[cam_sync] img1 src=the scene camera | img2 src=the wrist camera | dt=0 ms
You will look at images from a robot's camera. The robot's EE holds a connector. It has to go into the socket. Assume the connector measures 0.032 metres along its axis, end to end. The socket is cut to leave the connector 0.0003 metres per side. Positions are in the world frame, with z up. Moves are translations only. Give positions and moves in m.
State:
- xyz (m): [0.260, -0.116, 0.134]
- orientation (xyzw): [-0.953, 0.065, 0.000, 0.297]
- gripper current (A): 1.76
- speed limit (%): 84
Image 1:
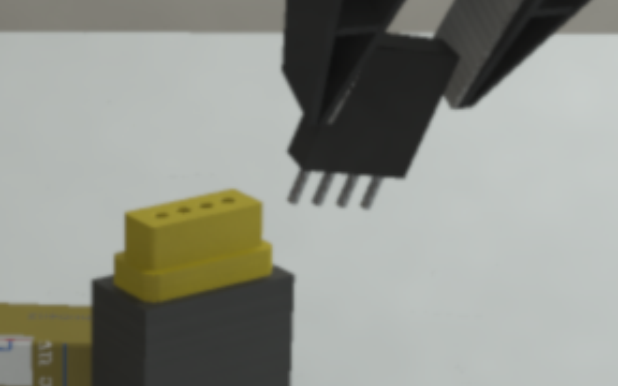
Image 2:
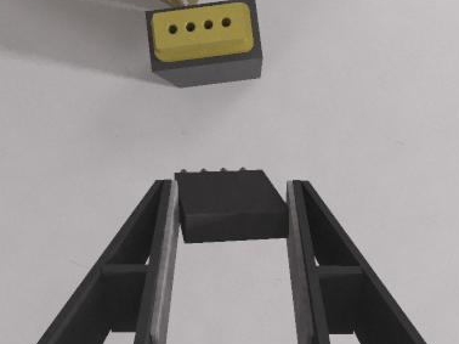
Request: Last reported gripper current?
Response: 1.76 A
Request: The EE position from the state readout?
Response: [0.260, -0.116, 0.134]
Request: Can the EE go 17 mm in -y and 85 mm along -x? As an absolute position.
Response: [0.175, -0.133, 0.134]
